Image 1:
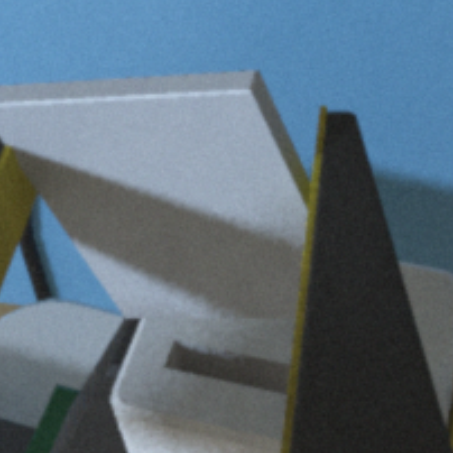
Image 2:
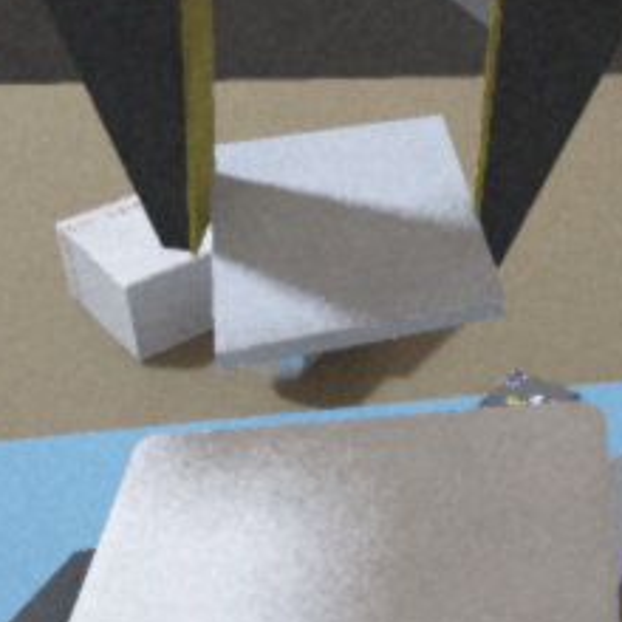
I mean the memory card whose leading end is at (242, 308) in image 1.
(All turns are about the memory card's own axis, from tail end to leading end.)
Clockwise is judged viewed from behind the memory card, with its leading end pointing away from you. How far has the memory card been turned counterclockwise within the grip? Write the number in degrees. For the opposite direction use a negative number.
-7
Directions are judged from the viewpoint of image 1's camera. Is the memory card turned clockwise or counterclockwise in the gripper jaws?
clockwise
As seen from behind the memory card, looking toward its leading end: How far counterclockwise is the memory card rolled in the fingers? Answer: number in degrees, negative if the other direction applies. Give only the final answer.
-7
